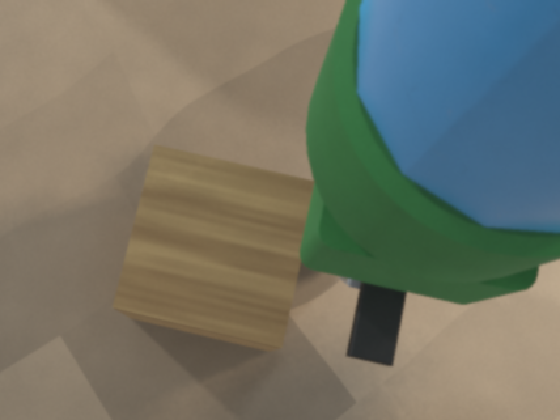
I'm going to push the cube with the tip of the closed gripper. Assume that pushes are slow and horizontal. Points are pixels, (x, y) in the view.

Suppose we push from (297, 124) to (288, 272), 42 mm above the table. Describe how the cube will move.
It slides, and turns clockwise by about 45° (seen from above).
